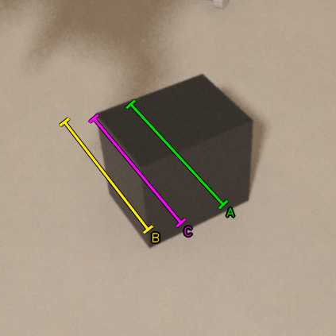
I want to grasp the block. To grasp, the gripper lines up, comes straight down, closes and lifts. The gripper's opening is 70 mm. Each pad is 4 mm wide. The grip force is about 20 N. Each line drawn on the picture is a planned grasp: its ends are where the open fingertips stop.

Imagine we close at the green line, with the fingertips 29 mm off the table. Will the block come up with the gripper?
Yes
